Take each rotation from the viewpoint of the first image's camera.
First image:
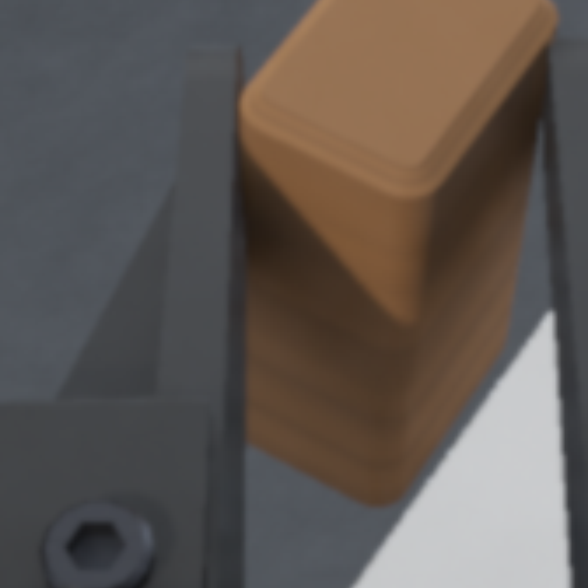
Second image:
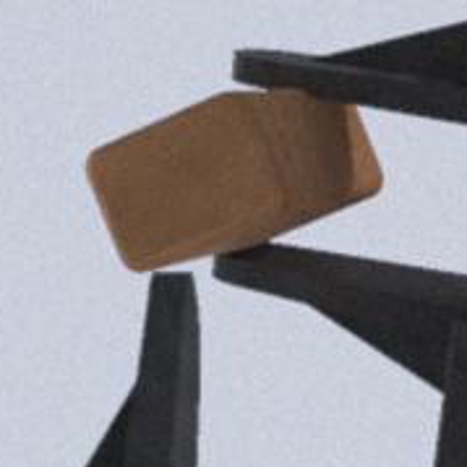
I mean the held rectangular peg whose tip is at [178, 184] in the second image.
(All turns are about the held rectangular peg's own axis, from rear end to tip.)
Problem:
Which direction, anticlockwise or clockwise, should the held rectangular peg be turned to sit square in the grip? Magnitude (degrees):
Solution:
31.2 deg anticlockwise
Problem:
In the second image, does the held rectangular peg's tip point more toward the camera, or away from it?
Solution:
Toward
